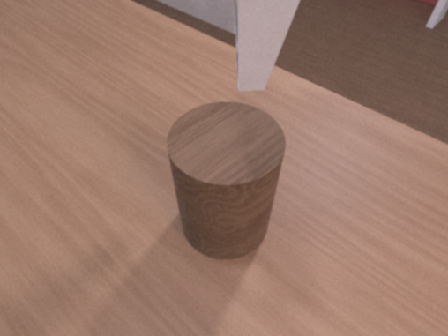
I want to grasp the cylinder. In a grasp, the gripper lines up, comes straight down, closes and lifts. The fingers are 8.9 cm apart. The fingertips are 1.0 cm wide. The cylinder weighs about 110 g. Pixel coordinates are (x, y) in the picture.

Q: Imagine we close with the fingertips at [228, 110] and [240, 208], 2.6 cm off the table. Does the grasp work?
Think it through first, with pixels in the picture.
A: Way in: a finger hits the cylinder at [235, 157].
Answer: No.
